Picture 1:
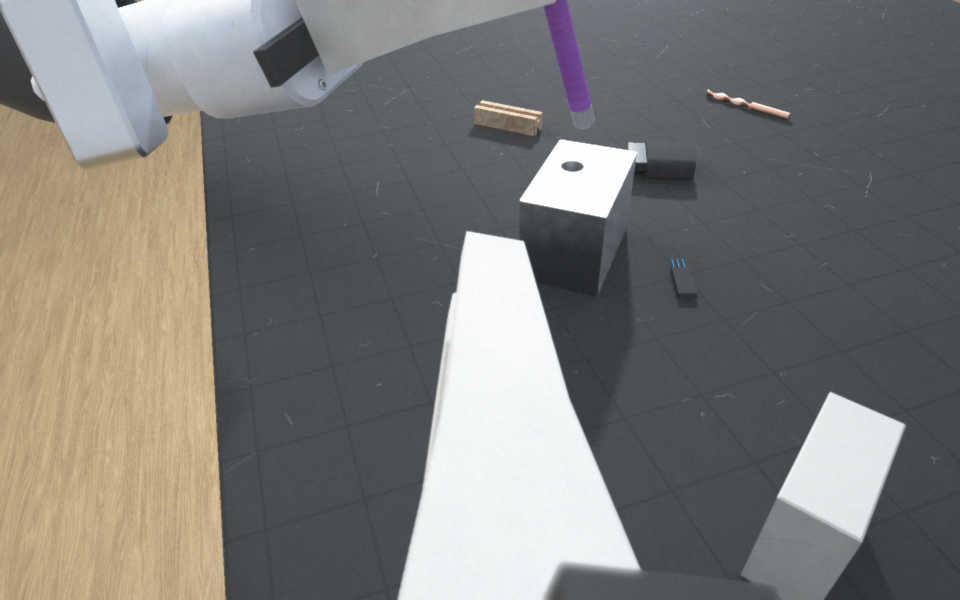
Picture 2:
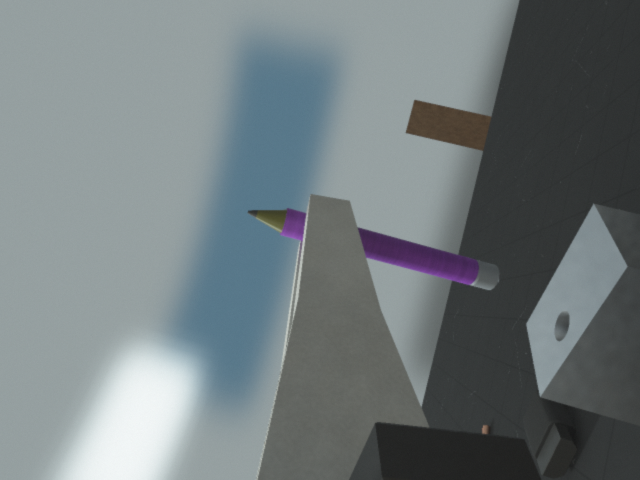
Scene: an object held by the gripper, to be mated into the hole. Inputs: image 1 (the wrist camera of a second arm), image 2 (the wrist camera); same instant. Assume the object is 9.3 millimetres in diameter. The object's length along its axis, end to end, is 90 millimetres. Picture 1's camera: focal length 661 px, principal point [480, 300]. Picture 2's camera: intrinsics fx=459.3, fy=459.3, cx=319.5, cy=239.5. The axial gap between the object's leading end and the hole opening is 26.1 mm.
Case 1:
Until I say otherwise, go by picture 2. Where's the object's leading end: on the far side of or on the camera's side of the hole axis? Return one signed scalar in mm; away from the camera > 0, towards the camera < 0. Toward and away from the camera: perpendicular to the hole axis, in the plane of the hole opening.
0.5
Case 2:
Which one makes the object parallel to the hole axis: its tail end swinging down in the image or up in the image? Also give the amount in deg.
0°
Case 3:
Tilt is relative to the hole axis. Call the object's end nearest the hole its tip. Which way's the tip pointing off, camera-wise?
Away from the camera.
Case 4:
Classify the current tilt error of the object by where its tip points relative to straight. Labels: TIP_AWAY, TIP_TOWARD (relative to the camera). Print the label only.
TIP_AWAY
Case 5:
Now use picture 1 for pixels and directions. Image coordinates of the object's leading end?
[584, 124]
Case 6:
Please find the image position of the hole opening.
[572, 166]
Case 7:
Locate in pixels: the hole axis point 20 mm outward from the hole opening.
[575, 126]
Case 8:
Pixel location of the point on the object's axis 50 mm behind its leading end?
[557, 12]
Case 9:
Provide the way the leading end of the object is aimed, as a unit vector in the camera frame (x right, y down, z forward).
[0.31, 0.67, 0.67]
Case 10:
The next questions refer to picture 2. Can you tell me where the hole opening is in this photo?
[561, 325]
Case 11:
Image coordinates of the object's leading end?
[493, 278]
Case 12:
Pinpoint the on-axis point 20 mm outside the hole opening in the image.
[504, 310]
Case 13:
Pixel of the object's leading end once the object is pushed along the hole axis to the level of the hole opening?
[568, 297]
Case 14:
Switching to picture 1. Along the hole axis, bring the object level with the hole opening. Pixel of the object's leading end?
[580, 176]
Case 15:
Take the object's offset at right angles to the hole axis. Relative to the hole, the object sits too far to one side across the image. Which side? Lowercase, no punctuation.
right
